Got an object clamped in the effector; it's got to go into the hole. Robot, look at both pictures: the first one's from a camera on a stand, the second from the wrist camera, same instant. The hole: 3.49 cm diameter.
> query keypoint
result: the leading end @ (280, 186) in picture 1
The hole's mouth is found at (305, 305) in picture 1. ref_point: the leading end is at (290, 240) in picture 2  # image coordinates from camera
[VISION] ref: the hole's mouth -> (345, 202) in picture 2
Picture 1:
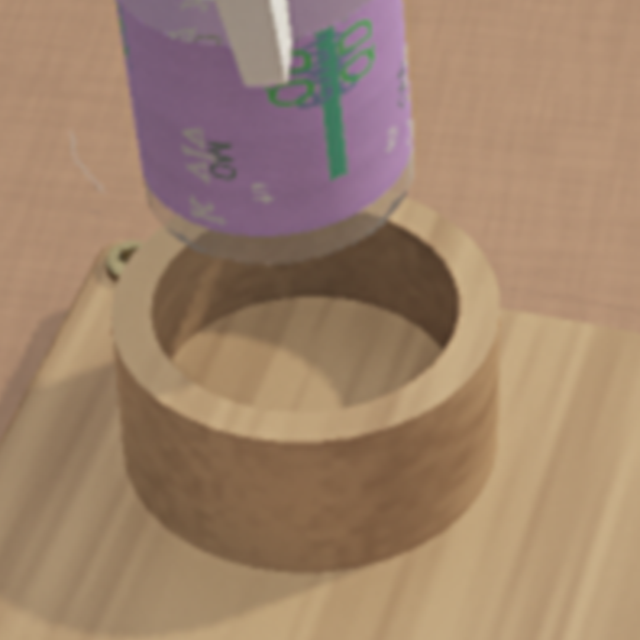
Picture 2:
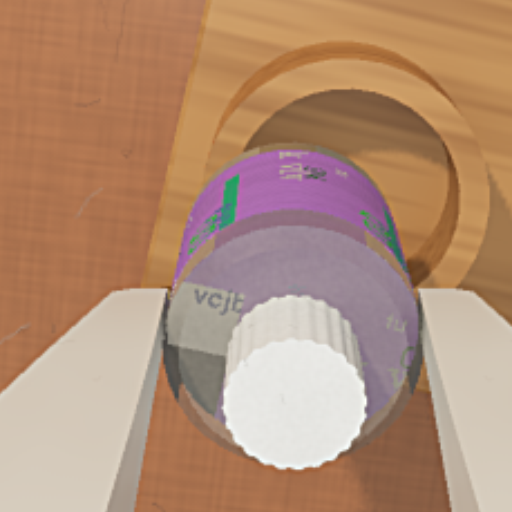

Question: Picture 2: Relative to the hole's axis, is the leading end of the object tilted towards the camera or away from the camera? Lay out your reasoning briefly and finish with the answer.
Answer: If it were straight, the object would be seen about 16° from end-on
It's seen about 20° from end-on
Its rear end leans 20 - 16 = 4° away from the camera, so its leading end points towards the camera
So: towards

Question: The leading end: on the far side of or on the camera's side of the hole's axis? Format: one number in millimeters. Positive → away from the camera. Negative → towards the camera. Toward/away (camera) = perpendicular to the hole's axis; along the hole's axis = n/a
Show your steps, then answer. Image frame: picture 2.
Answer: Picture 2: leading end at (290, 240), hole at (345, 202)
Picture 1: leading end at (280, 186), hole at (305, 305)
Let g be the gap along the axis, d the offset away from picture 2's camera, and s the offset to the right in picture 2
s ≈ -8.5 mm
In picture 2 it looks 4.1 mm out along the axis: 0.26 g + 0.96 d + 0.08 s = 4.1
In picture 1 it looks 13.4 mm out along the axis: 0.75 g - 0.67 s = 13.4
Solving: g = 10.3 mm, d = 2.2 mm
So: 2.2

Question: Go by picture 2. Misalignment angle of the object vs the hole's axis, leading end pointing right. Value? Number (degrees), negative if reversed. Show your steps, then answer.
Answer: Leading end at (290, 240)
50 mm back along its center line: (294, 398)
If it were straight, that would be at (289, 373)
The difference has a component of 3.3 px right
At about 9.42 px/mm, that's 3.3 / 9.42 = 0.4 mm
Its rear end leans asin(0.4 / 50) = 0° that way
So: 0
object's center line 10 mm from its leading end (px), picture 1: (272, 117)
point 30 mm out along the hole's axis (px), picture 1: (297, 94)
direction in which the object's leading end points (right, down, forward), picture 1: [0.08, 0.75, 0.66]
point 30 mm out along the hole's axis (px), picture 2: (354, 261)
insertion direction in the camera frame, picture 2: [0.00, -0.21, 0.98]
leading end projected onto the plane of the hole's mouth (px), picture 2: (290, 220)
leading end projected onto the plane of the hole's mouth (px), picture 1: (283, 256)

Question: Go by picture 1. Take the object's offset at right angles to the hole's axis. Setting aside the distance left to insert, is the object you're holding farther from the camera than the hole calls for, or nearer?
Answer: Farther

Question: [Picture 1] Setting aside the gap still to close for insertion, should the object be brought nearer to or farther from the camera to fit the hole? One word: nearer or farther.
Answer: nearer
